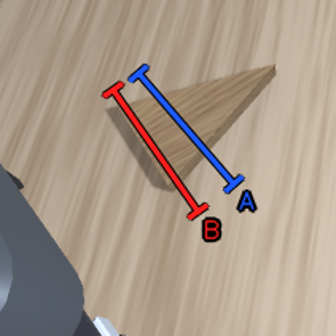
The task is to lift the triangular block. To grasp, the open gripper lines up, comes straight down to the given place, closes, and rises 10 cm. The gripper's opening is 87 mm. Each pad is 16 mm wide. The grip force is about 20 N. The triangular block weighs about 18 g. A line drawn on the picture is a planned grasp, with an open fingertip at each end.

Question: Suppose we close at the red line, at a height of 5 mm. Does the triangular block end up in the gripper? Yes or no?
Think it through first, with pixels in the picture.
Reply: Open fingertips: (113, 89) and (198, 211)
Way in: clear.
The fingers overlap it by 8 mm from their tips.
Width at the pads: 53 mm
Once gripped, the pads press on it head-on.
Weight: about 18 g
Center of mass: (190, 121), 24 mm horizontally from the middle of where it's gripped
The pads can hold that.
Answer: Yes
